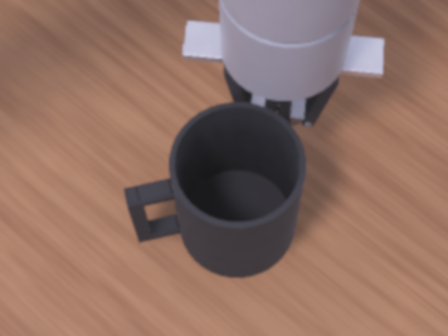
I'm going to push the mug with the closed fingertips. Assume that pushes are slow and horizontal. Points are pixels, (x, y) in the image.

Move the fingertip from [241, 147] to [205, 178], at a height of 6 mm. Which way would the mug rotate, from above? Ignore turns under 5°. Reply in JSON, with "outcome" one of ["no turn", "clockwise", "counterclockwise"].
{"outcome": "counterclockwise"}
